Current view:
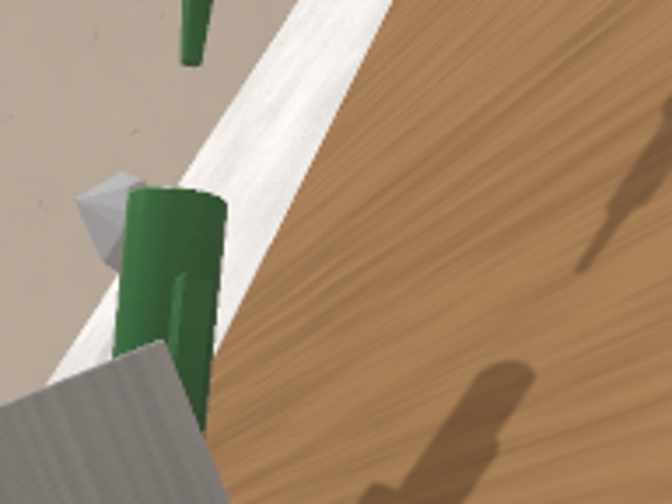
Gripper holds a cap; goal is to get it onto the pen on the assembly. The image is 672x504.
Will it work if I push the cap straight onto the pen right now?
Yes. It's lined up and straight, so slide it straight on.
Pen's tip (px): (191, 63)
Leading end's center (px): (177, 198)
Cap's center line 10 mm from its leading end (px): (168, 292)
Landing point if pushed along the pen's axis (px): (191, 63)
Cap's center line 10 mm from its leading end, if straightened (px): (168, 292)
